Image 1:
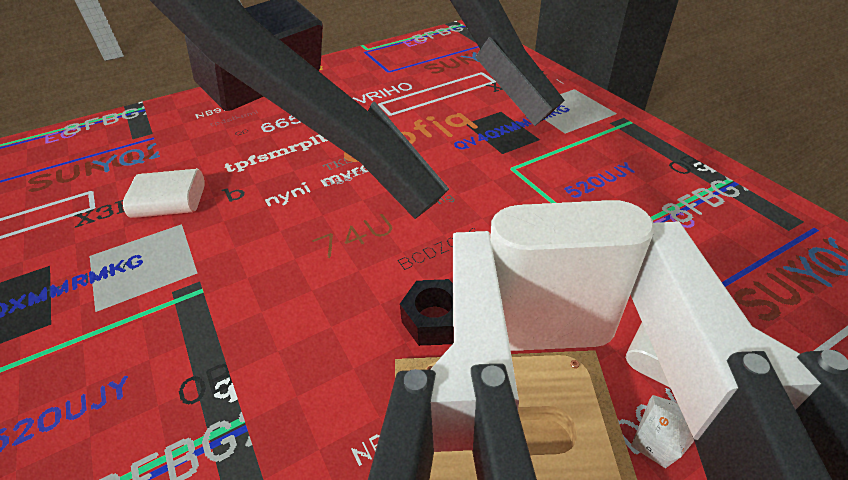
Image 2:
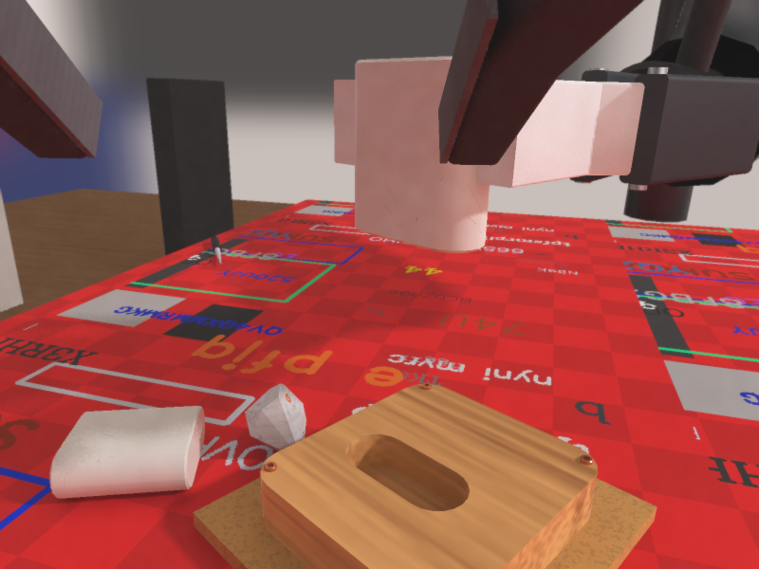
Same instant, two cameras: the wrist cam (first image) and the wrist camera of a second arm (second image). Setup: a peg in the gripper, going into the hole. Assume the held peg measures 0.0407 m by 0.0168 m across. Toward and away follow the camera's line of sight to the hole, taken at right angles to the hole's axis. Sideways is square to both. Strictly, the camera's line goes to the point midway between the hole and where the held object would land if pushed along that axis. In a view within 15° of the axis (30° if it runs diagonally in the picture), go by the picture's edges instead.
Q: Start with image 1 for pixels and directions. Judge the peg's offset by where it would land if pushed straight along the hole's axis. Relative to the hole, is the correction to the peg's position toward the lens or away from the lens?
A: Away from the lens
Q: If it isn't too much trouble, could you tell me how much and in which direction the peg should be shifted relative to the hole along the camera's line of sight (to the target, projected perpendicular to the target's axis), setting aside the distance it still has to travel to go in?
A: 1 mm away from the camera
